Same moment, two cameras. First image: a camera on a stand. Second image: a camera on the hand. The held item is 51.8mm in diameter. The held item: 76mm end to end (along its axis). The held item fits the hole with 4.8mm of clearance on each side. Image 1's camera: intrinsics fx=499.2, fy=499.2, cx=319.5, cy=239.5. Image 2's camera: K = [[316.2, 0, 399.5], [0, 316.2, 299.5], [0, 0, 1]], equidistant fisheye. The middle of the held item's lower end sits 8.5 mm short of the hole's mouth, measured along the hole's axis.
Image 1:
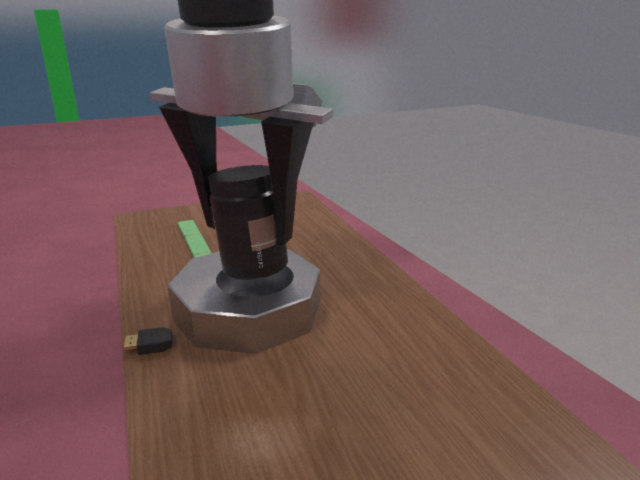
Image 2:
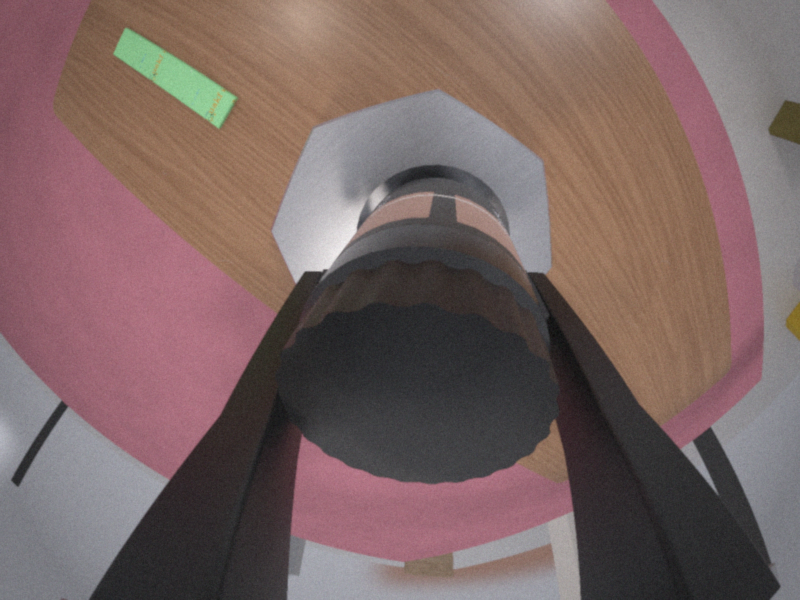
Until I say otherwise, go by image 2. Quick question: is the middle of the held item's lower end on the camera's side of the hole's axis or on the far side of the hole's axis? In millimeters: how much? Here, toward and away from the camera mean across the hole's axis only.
Camera's side, 2 mm
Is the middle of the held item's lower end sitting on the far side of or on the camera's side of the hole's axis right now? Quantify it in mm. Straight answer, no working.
Camera's side, 2 mm
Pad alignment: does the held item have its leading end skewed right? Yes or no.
Yes
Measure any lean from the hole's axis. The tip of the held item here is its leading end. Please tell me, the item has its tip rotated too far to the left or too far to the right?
Too far to the right.
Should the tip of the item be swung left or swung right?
It should be swung left.
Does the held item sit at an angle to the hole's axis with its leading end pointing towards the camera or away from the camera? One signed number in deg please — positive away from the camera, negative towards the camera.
1
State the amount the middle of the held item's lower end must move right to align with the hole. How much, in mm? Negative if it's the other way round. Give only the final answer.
0
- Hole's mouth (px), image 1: [255, 277]
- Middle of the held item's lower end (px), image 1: [255, 266]
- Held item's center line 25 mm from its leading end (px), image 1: [251, 237]
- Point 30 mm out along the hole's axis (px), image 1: [253, 242]
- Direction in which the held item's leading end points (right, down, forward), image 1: [0.09, 0.93, 0.36]
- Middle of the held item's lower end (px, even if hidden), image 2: [435, 246]
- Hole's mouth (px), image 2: [433, 242]
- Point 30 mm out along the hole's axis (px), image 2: [439, 279]
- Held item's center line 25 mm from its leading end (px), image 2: [431, 279]
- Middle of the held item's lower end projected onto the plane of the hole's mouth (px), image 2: [434, 238]
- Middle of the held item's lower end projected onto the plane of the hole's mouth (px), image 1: [256, 276]
